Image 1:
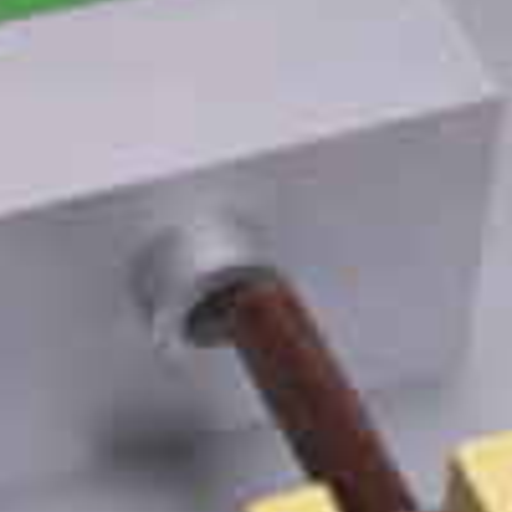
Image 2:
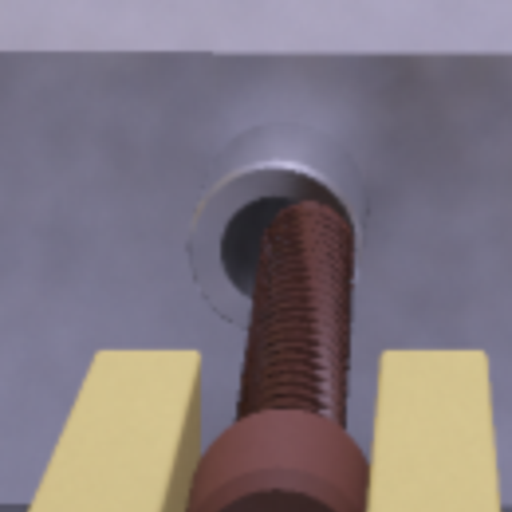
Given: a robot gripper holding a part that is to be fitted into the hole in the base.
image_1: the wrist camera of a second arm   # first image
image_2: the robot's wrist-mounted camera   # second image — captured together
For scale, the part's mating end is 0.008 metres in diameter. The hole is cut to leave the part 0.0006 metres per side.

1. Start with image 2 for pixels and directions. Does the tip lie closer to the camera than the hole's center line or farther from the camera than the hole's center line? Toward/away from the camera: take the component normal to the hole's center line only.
Closer
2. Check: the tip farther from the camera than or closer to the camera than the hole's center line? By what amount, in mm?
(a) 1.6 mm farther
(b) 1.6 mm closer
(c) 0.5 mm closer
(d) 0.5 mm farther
b
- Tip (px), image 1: (260, 312)
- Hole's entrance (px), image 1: (225, 315)
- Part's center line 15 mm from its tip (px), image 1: (327, 429)
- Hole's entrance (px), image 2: (274, 250)
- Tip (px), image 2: (308, 247)
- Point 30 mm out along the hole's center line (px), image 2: (223, 496)
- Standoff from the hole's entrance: 1.6 mm
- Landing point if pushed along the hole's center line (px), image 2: (309, 237)
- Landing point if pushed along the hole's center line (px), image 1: (254, 300)
